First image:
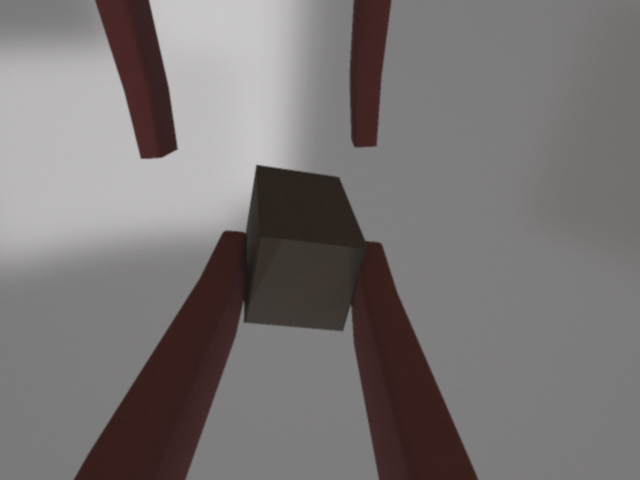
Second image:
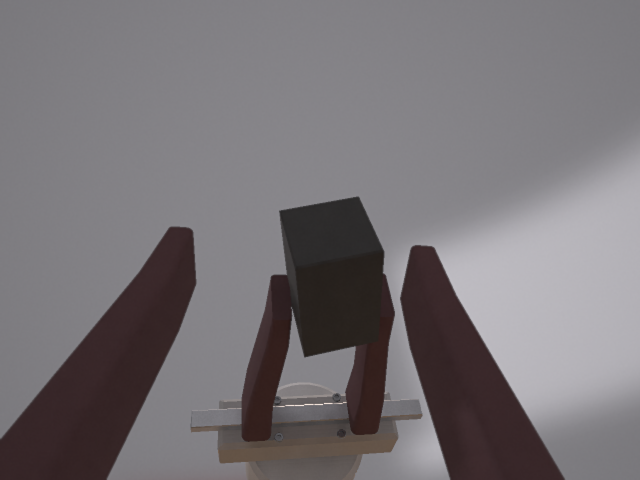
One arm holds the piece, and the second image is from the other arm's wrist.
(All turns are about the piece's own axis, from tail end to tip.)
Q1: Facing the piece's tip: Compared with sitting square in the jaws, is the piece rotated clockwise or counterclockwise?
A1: Counterclockwise
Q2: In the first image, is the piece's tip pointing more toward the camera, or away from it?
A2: Away
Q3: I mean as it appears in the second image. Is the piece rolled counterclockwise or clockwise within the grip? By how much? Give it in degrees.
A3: Counterclockwise, 7 deg
